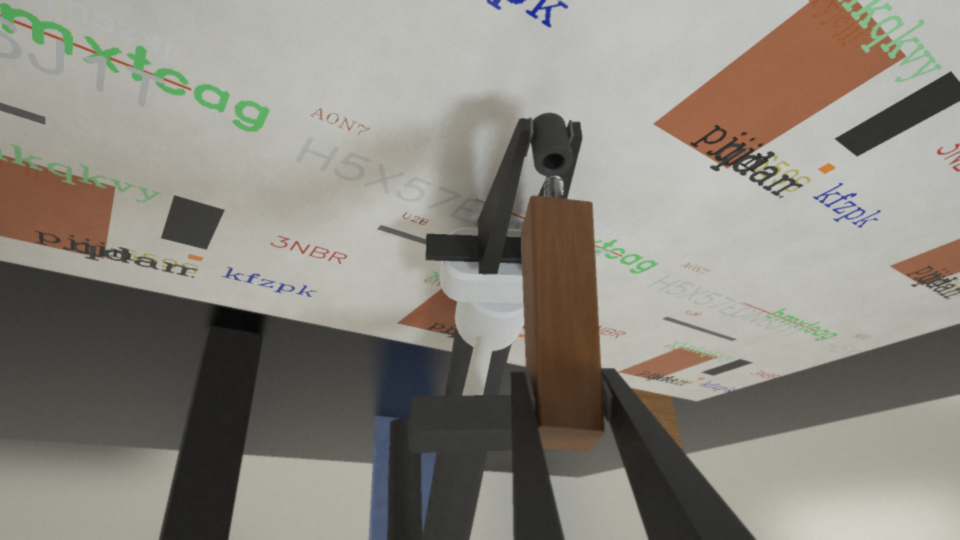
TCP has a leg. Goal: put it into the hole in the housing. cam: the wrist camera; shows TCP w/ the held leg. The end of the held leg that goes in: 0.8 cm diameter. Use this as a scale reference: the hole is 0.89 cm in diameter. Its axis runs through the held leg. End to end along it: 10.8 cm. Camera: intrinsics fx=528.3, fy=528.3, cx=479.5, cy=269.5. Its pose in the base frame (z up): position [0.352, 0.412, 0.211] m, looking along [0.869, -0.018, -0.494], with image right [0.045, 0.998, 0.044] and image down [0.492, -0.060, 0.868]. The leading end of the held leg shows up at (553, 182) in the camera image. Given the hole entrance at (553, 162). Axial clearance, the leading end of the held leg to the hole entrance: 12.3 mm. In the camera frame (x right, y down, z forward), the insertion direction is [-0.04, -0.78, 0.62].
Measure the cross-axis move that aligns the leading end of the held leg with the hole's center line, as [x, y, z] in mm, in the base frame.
[0.0, 1.5, 0.0]

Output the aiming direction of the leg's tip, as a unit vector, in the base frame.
[0.12, 0.09, -0.99]

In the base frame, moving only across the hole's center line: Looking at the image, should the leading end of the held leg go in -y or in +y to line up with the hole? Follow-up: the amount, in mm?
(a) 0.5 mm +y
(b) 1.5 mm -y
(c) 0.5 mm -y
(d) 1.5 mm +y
d

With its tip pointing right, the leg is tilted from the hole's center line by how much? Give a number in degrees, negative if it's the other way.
5

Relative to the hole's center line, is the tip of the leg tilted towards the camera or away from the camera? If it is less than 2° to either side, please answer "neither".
neither

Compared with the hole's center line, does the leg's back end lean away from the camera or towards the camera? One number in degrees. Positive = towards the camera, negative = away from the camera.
-1

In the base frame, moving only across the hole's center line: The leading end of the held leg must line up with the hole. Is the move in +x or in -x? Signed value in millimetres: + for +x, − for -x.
0.0

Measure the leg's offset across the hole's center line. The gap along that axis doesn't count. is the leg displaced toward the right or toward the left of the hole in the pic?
toward the left

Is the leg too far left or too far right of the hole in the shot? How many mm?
Left, 1.5 mm

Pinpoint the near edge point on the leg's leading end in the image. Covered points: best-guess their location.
(552, 175)

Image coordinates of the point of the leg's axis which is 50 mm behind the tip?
(558, 280)

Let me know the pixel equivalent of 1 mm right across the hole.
2.4

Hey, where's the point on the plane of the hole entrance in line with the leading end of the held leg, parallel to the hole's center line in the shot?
(550, 162)

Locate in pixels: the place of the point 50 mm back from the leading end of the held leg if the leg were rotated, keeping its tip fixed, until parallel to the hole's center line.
(570, 277)

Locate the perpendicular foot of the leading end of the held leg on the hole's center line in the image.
(557, 182)

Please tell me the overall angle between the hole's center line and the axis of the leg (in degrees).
5°
